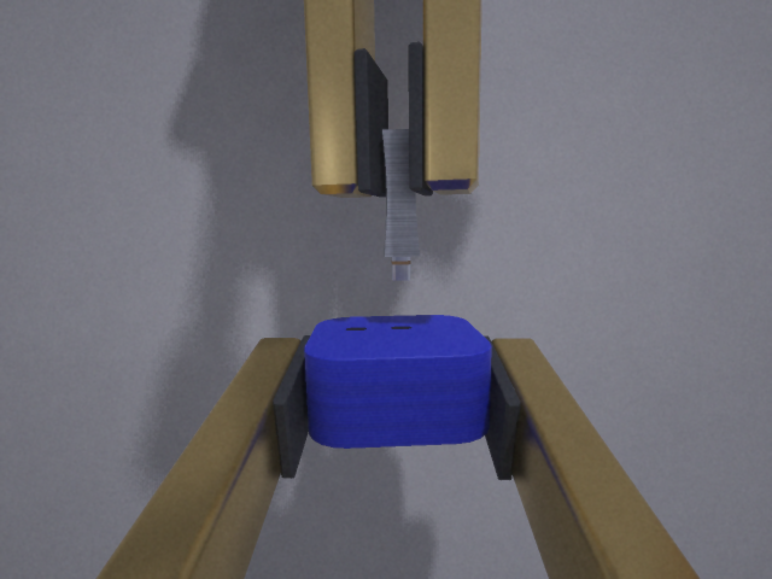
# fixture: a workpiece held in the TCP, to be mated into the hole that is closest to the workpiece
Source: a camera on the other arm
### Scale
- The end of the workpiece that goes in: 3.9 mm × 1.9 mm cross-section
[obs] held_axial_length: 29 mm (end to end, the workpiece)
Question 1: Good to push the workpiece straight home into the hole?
Yes. It's lined up and straight, so guide it straight in.
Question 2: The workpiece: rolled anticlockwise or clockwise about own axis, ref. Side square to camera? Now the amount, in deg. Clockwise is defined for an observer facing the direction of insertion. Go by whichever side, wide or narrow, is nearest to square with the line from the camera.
Hard to tell from this view: probably between 10.0 degrees clockwise and 21.0 degrees anticlockwise. I'd look again from closer, or from another side.
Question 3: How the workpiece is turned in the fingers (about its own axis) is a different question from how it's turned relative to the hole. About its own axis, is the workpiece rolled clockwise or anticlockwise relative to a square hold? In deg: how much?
Hard to tell from this view: probably between 10.0 degrees clockwise and 20.0 degrees anticlockwise. I'd look again from closer, or from another side.
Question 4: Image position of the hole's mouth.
[401, 327]
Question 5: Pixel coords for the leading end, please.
[401, 280]
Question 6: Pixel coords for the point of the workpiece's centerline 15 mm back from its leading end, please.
[400, 206]
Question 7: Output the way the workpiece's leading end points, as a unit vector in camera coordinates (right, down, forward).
[0.02, 0.99, 0.16]
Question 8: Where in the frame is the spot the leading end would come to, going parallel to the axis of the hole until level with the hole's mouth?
[402, 327]
